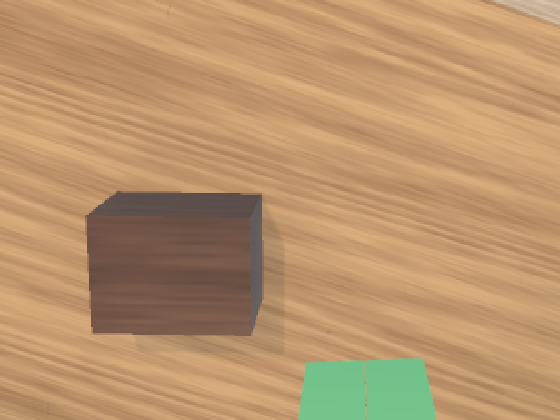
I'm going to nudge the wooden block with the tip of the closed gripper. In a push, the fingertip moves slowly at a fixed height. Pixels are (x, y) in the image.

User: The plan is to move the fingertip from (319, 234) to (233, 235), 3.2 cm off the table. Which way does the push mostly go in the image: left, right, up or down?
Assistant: left

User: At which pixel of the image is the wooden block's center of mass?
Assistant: (180, 260)

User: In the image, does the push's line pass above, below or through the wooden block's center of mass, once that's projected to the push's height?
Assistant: Above it

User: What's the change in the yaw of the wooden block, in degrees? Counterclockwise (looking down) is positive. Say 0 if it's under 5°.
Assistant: 10
